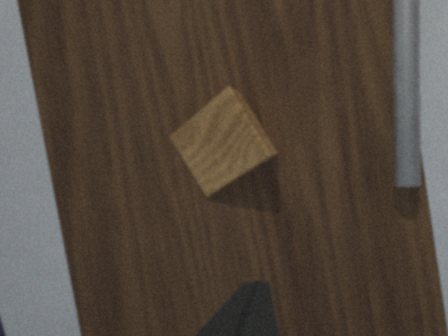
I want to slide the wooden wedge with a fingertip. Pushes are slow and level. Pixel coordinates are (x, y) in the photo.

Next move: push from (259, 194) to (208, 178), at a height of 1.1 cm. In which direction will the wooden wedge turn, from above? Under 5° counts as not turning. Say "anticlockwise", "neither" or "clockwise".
clockwise
